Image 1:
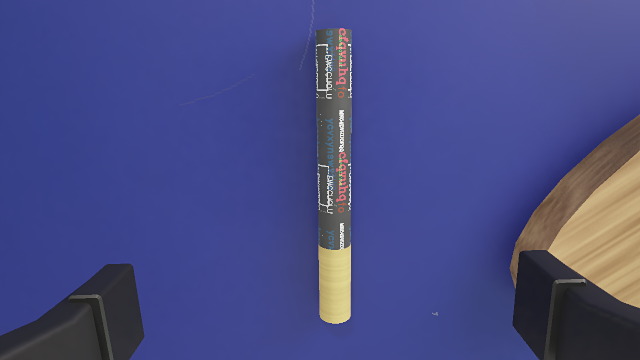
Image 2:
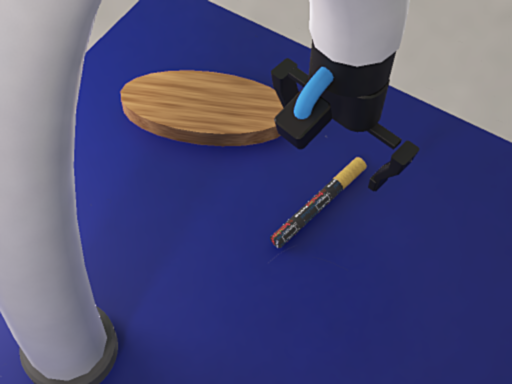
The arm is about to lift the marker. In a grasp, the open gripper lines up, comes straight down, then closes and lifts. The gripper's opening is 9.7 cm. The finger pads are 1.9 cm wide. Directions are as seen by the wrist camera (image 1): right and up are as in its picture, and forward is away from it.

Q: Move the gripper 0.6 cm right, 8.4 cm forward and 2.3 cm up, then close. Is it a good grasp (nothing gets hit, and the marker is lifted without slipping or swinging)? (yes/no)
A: no

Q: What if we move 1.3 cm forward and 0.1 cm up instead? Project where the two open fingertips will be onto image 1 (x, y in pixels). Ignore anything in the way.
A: (160, 283) and (492, 273)

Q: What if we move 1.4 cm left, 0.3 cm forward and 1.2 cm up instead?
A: (93, 252) and (457, 240)

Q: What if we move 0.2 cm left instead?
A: (130, 301) and (505, 289)

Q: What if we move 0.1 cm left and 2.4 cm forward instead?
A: (170, 278) and (473, 268)
